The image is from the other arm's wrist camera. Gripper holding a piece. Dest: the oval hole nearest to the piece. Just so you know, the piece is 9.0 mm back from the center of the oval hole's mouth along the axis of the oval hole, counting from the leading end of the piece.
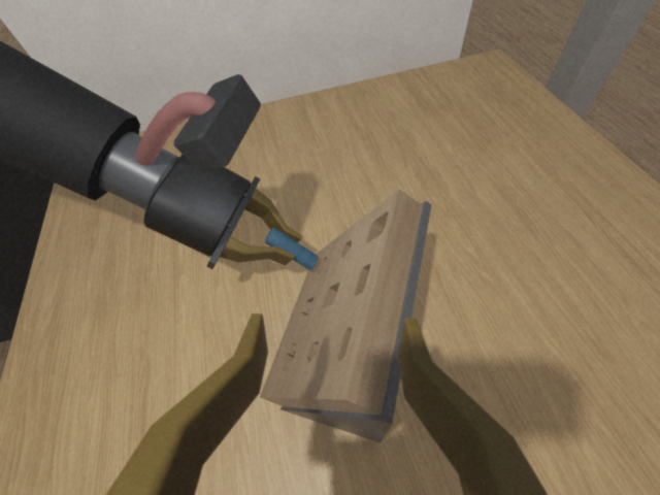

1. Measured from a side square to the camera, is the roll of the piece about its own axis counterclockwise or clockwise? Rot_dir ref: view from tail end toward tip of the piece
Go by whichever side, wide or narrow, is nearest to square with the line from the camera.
Counterclockwise
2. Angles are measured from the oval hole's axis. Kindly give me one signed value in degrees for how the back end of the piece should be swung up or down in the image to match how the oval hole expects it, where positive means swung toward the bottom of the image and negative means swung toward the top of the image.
+3°
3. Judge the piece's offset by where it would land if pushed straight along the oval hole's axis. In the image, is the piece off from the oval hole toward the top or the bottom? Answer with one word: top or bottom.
bottom
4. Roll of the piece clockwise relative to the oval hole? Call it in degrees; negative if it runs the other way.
+2
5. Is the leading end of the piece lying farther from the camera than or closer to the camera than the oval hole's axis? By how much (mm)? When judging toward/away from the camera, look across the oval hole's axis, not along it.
Hard to tell from this view: somewhere between 14.0 mm closer and 2.0 mm farther. I'd look again from closer, or from another side.
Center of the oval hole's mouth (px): (322, 265)
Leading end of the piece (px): (313, 262)
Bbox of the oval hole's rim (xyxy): [317, 256, 326, 273]
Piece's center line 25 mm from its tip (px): (292, 249)
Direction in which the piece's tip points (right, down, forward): [0.79, 0.51, 0.33]
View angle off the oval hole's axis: 74°
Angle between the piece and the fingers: 6°
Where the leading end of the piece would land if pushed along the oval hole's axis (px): (321, 267)
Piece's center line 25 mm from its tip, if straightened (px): (291, 250)
